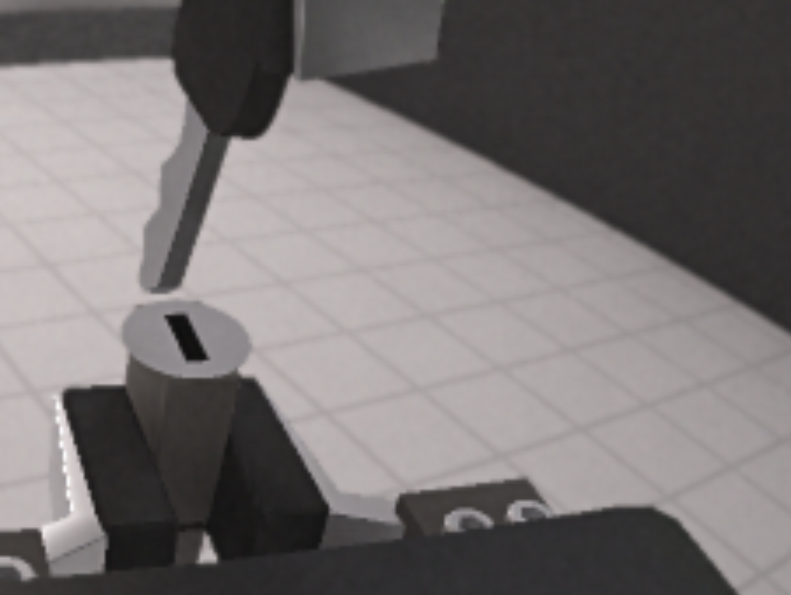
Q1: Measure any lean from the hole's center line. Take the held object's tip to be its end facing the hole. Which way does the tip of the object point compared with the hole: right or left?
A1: Left
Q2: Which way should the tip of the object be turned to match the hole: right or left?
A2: Right
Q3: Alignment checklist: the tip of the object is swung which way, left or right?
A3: left
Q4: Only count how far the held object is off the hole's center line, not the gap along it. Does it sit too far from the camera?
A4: No.
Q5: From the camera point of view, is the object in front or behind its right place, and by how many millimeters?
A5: In front, 2 mm
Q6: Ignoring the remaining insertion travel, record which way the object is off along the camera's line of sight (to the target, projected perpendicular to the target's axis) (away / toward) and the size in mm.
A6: Toward, 2 mm
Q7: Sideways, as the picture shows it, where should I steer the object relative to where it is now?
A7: Further right
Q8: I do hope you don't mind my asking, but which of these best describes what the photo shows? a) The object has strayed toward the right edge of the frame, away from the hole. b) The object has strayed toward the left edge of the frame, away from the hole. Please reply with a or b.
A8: b
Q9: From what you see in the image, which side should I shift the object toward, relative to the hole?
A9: The right
